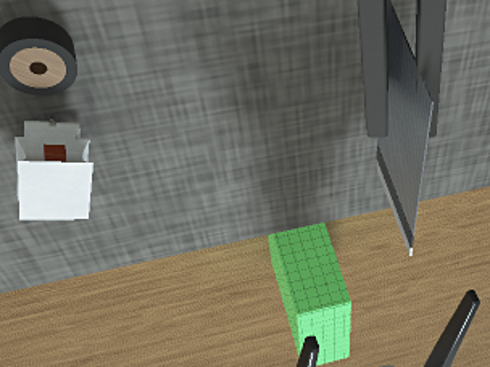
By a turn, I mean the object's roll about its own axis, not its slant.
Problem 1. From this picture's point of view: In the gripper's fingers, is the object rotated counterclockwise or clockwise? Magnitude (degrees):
19° counterclockwise
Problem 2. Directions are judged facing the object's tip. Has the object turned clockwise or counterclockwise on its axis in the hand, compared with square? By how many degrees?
19° clockwise
